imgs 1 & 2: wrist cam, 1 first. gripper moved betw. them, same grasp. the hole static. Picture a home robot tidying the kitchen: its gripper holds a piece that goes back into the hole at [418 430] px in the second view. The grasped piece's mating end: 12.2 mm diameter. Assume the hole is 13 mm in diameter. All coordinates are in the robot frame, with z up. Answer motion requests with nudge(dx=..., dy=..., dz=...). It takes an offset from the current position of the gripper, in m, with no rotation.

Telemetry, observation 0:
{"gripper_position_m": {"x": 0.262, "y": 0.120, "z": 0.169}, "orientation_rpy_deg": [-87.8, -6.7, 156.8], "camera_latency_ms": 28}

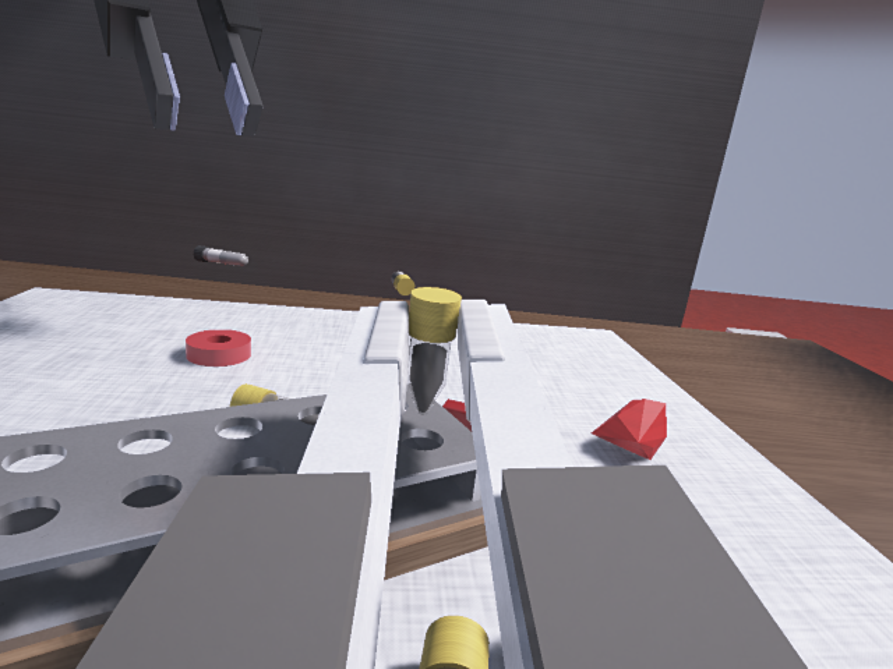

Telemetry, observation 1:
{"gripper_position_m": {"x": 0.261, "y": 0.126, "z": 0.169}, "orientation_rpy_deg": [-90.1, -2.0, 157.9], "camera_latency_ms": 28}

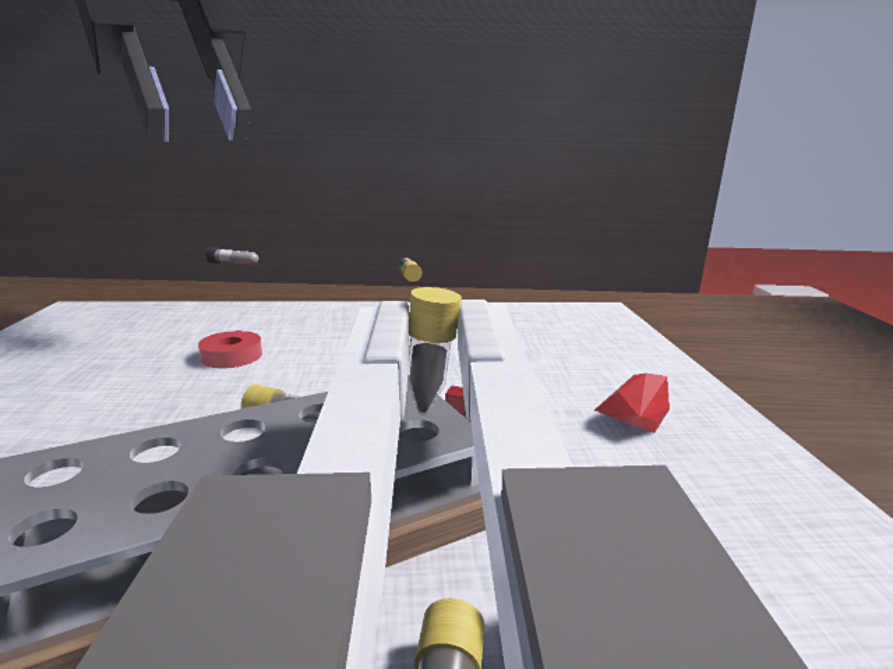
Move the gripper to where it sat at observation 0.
nudge(dx=0.001, dy=-0.006, dz=0.000)
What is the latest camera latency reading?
28 ms
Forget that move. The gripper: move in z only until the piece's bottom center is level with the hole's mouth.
nudge(dx=0.000, dy=0.000, dz=-0.004)
